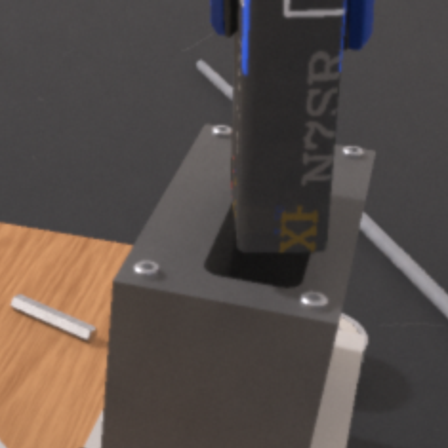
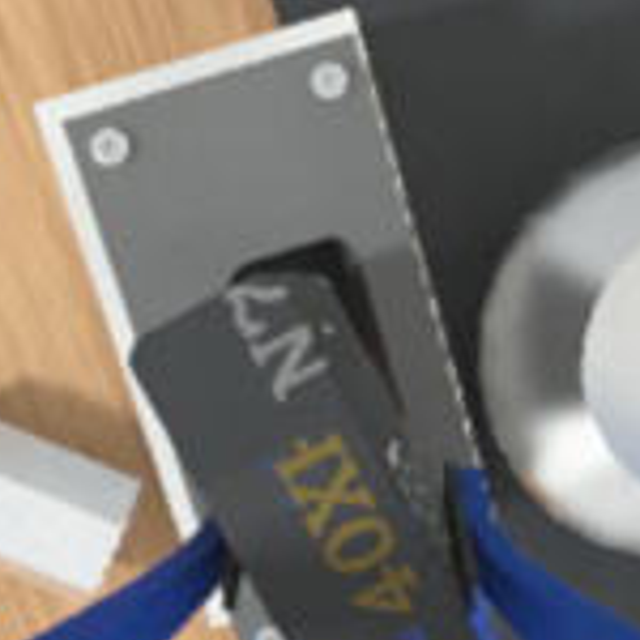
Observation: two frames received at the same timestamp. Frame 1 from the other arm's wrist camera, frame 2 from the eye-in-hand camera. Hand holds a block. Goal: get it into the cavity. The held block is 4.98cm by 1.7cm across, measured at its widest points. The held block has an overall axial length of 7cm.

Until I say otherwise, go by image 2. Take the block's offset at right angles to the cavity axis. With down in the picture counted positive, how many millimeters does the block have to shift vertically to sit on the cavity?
-3.2 mm

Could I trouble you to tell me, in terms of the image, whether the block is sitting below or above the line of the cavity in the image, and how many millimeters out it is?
Below, 3.2 mm

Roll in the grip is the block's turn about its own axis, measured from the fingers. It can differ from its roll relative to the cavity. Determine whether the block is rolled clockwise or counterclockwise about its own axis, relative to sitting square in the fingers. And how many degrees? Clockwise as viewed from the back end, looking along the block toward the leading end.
counterclockwise, 29°

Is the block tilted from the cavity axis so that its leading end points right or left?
right

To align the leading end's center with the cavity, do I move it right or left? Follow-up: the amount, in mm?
left, 1.6 mm

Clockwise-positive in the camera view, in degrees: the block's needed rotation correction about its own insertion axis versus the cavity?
12°

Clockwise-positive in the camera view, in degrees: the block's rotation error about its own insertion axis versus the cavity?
-12°

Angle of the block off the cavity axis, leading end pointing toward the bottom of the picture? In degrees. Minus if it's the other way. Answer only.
4

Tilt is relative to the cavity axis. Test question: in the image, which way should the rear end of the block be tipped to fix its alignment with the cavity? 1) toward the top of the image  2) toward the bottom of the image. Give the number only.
2
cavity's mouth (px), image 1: x=270, y=226
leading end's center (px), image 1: x=274, y=212
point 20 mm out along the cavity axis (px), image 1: x=285, y=136
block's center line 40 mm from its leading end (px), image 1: x=284, y=9
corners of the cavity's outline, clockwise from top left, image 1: x=245, y=172, x=330, y=186, x=300, y=291, x=199, y=272
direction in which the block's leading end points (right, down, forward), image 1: [0.04, 0.86, 0.51]
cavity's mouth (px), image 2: x=337, y=417
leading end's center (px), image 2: x=351, y=443
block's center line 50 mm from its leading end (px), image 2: x=333, y=501
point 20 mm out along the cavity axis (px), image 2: x=351, y=442
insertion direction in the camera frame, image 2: [-0.10, -0.21, 0.97]
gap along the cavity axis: 4.7 mm
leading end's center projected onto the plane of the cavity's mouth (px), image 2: x=348, y=437
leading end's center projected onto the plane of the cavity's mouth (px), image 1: x=270, y=233
